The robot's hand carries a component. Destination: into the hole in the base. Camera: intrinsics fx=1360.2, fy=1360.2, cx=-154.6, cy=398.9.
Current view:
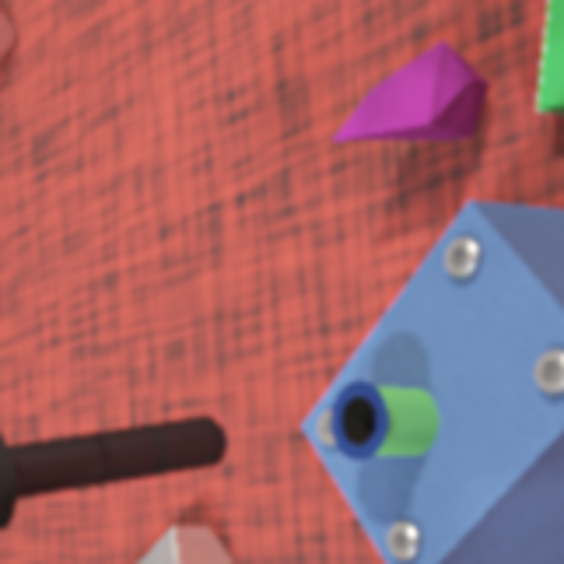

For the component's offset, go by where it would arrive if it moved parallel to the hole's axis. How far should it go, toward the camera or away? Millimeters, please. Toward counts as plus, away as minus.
-11.4 mm

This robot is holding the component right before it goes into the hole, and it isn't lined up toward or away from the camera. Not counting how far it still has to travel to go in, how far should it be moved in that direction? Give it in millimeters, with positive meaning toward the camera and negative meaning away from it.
-11.4 mm

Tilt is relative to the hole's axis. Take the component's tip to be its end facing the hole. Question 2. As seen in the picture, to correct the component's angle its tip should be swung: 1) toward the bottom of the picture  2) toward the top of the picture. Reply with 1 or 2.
1

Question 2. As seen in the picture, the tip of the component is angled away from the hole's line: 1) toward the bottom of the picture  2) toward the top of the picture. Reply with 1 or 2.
2

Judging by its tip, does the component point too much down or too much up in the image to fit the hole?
up

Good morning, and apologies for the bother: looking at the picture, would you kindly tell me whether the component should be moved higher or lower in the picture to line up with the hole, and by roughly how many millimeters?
Higher, by 2.8 mm

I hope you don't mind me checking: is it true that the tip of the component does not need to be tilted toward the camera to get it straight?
Yes

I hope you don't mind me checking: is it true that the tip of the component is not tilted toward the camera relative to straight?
No

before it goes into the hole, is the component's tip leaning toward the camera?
yes
